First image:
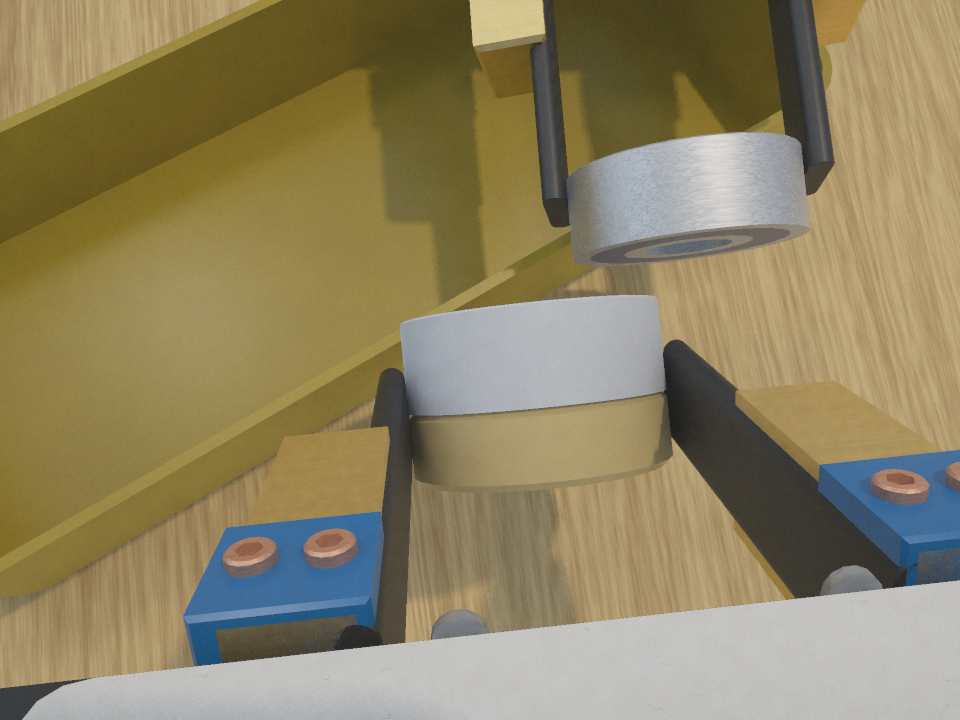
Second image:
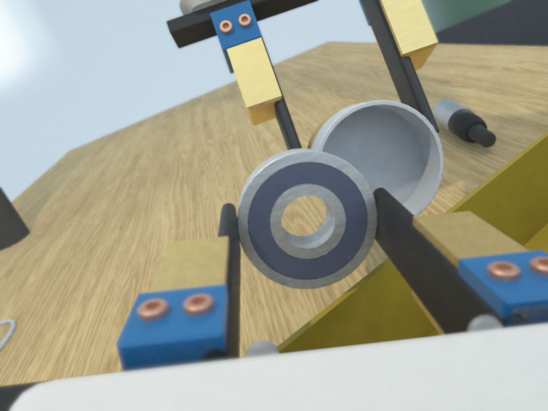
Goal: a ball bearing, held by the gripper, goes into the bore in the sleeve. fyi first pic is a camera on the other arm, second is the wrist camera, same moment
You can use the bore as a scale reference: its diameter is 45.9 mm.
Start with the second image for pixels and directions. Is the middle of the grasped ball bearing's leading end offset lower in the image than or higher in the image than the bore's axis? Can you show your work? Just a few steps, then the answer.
Leading end at [302, 212], bore at [380, 167]
Gap along the axis ≈ 9.9 mm
Pushed straight in, it lands at [299, 207]
Its miss has a component of 39.7 px down in the image
Scale that way ≈ 2.64 px/mm
Offset = 39.7 / 2.64 = 15.0 mm
Final answer: lower

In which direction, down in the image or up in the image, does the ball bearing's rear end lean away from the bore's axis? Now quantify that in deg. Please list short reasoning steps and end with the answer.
Leading end at [302, 212]
10 mm back along its center line: [305, 218]
If it were straight, that would be at [305, 218]
The difference has a component of 0.0 px up in the image
At about 2.94 px/mm, that's 0.0 / 2.94 = 0.0 mm
Its rear end leans asin(0.0 / 10) = 0° that way
Final answer: 0°

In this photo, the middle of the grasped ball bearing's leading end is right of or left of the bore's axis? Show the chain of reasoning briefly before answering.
Leading end at [302, 212], bore at [380, 167]
Gap along the axis ≈ 9.9 mm
Pushed straight in, it lands at [299, 207]
Its miss has a component of 80.3 px left
Scale that way ≈ 2.64 px/mm
Offset = 80.3 / 2.64 = 30.4 mm
Final answer: left
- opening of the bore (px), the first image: [527, 311]
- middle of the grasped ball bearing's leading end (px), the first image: [687, 247]
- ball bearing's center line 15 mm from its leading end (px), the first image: [679, 172]
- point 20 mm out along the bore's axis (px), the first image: [516, 208]
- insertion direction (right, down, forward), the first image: [0.10, 1.00, -0.01]
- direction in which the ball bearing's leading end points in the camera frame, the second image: [-0.06, -0.18, 0.98]
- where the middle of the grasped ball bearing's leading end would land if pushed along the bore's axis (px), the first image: [692, 297]
